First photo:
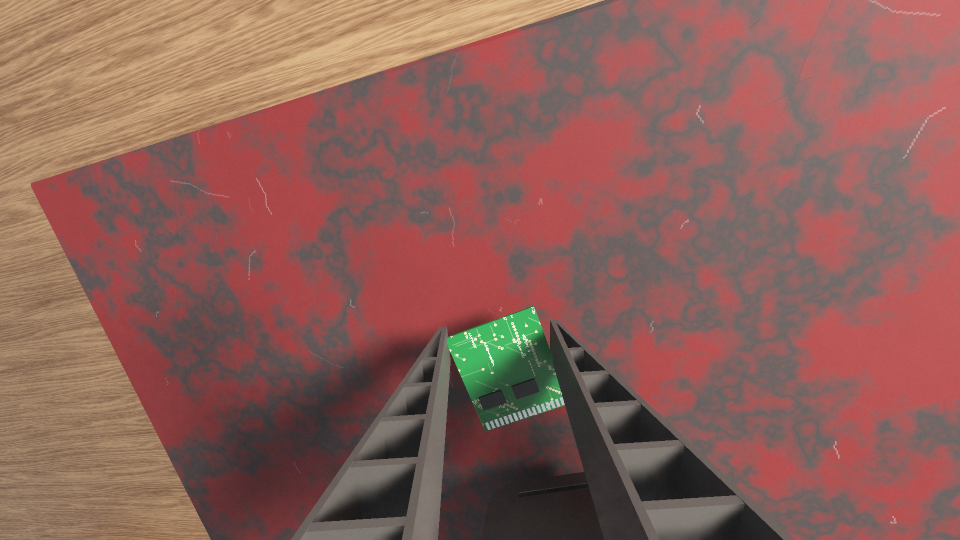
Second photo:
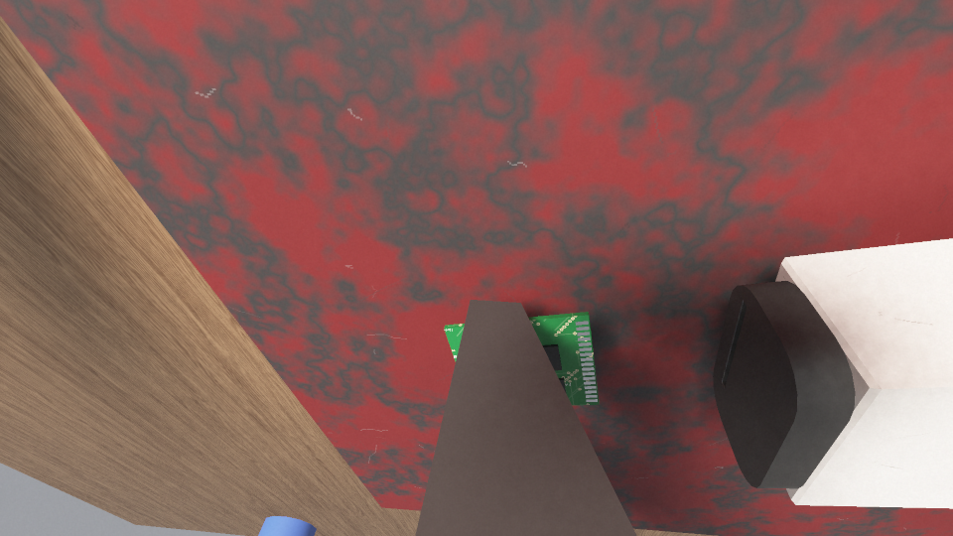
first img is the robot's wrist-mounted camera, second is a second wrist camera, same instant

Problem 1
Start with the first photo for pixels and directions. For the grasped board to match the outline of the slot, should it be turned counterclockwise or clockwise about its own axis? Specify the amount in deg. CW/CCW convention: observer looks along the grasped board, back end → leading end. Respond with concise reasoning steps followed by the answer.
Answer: Across its leading end, its midline runs from (485, 430) to (569, 402)
Matched to the slot, that would run from (486, 425) to (570, 408)
So it's rolled about 12° counterclockwise
Final answer: clockwise, 12 degrees
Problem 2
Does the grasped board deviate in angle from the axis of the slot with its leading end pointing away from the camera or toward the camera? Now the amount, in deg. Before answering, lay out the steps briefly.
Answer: If it were straight, the grasped board would be seen about 57° from end-on
It's seen about 57° from end-on
Its back end leans 57 - 57 = 0°
Final answer: 0 degrees
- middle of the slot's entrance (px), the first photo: (559, 489)
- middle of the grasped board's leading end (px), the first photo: (527, 416)
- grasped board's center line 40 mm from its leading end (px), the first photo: (492, 331)
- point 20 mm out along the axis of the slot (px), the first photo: (544, 451)
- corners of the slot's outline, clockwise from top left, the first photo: (519, 492), (602, 480), (603, 485), (518, 496)
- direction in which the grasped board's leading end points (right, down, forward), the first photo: [0.36, 0.91, 0.21]
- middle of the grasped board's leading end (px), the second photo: (594, 361)
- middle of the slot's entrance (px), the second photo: (732, 348)
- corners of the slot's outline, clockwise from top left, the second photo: (742, 300), (746, 307), (724, 388), (721, 382)
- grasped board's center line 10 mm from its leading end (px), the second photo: (561, 363)
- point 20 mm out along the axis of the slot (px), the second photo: (656, 353)
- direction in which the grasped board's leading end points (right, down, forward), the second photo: [0.96, -0.12, -0.25]
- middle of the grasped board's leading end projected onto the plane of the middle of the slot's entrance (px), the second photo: (732, 352)
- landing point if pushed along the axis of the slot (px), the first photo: (556, 490)
